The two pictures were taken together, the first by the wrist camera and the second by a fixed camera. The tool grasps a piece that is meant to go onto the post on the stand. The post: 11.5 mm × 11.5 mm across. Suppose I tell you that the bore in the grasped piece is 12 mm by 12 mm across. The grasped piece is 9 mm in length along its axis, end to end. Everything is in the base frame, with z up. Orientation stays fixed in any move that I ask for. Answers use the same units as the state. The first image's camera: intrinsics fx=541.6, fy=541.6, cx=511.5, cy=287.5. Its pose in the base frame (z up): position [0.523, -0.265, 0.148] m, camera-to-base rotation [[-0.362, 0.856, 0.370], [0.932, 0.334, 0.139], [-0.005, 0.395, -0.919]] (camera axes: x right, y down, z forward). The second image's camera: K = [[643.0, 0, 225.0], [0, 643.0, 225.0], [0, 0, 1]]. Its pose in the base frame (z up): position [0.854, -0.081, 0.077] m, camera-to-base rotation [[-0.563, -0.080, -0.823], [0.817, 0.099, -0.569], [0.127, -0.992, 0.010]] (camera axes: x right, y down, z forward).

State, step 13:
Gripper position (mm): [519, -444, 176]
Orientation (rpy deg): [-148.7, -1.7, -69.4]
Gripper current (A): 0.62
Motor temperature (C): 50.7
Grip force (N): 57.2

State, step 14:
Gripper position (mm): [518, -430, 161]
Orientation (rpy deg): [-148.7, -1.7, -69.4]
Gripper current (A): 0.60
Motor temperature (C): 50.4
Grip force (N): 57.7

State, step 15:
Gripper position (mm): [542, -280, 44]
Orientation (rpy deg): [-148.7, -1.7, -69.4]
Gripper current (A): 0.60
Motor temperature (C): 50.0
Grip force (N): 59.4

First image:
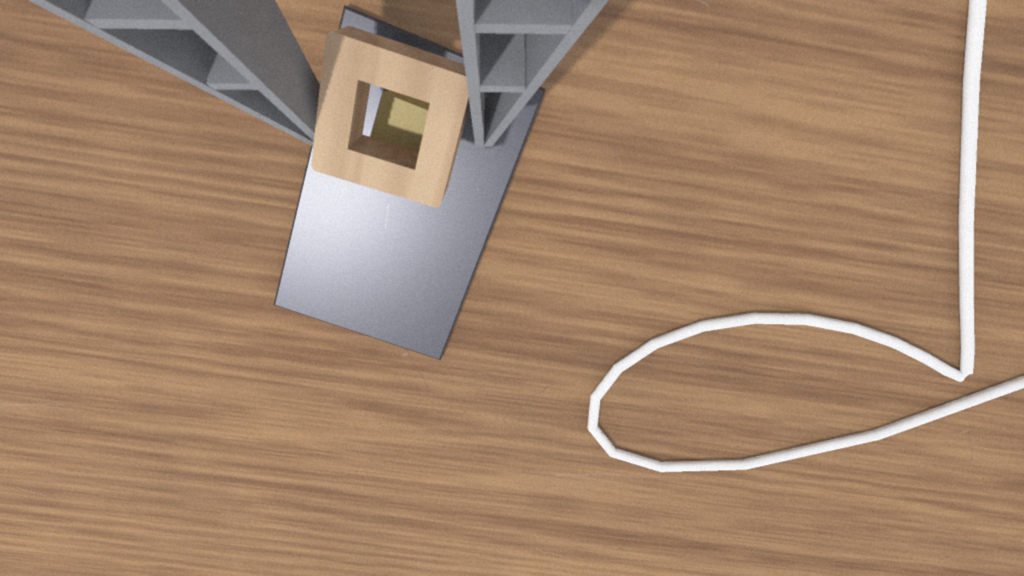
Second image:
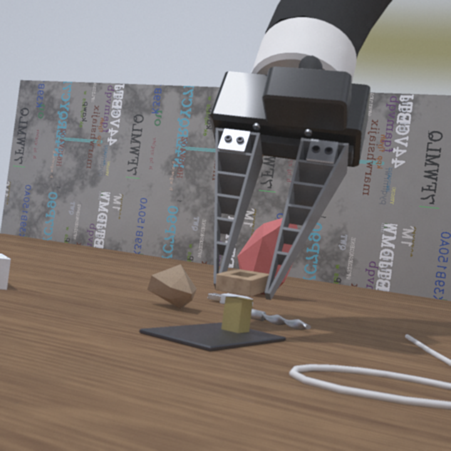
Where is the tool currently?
[542, -280, 44]

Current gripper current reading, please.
0.60 A

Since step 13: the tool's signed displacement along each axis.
[23, 164, -132]

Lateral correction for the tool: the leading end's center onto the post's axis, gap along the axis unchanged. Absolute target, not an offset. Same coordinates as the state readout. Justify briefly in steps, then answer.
Now at [542, -280, 44]
Move by [4, 1, 0]
x: 542 + 4 = 546
y: -280 + 1 = -279
z: 44 + 0 = 44
Final answer: [546, -279, 44]
